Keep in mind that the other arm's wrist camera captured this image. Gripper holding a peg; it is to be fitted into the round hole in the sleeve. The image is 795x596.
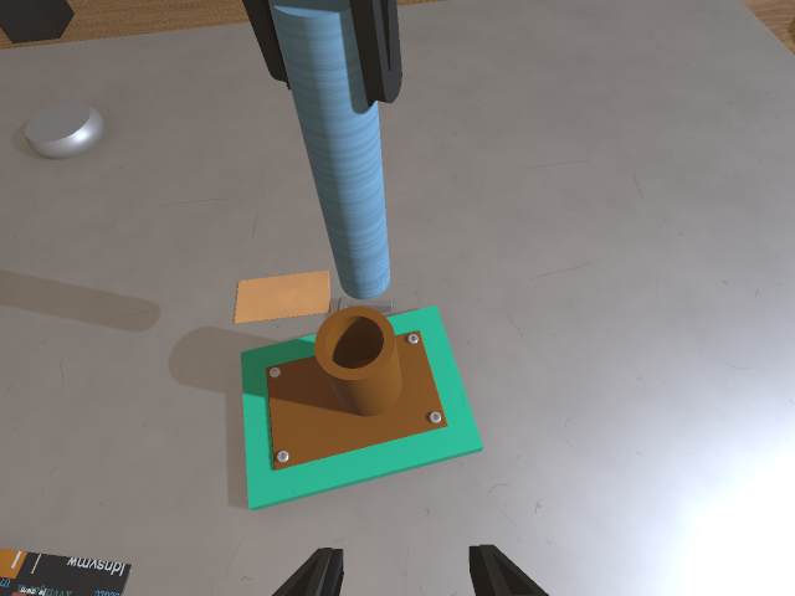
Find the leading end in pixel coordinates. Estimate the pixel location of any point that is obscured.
(365, 278)
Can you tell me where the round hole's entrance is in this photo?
(354, 341)
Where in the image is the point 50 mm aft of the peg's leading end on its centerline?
(351, 192)
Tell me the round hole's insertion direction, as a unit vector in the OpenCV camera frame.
[0.07, 0.52, 0.85]
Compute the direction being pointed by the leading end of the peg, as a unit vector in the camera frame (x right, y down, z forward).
[0.03, 0.51, 0.86]
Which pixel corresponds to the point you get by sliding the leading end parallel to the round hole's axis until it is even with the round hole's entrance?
(373, 313)
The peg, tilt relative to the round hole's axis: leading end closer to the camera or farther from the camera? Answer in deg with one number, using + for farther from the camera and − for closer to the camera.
2
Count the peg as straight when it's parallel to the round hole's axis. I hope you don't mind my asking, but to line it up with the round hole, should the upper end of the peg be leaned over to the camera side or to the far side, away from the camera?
Far side
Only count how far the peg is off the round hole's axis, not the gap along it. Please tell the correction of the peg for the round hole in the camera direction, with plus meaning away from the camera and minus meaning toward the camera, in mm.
-11.4 mm
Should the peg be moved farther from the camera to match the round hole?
No
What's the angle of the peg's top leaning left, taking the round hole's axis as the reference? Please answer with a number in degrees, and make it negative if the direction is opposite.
-2
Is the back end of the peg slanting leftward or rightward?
It slants rightward.
